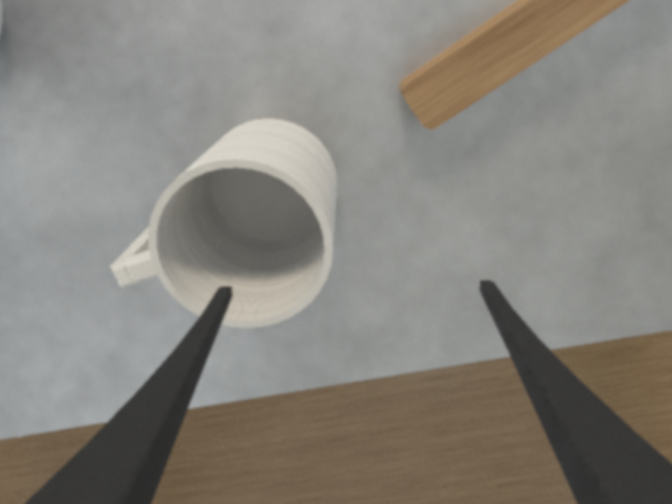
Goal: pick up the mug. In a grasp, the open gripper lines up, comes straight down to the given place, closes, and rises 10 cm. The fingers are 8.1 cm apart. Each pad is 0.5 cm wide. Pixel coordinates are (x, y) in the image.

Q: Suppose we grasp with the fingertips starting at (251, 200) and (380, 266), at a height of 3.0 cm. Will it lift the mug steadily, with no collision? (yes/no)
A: yes
